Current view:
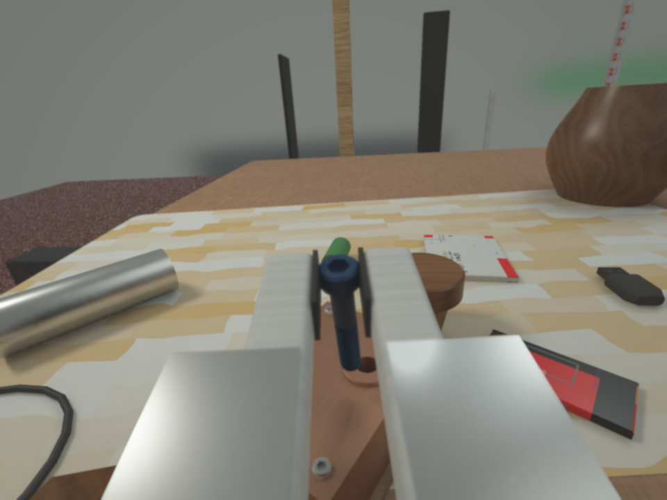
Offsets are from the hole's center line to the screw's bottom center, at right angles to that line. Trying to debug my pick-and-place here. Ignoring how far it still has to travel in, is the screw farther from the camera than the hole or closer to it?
Closer

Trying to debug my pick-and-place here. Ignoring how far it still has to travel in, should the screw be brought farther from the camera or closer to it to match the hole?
Farther

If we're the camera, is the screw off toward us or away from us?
toward us

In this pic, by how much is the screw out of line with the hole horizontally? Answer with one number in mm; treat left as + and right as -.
+4.8 mm

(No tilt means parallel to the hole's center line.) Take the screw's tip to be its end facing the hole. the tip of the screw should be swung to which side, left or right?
left

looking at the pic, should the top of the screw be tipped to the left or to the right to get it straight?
right

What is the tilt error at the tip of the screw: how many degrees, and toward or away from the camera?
12° away from the camera

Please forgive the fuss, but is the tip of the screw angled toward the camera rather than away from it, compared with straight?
No

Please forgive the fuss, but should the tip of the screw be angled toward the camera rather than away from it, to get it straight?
Yes
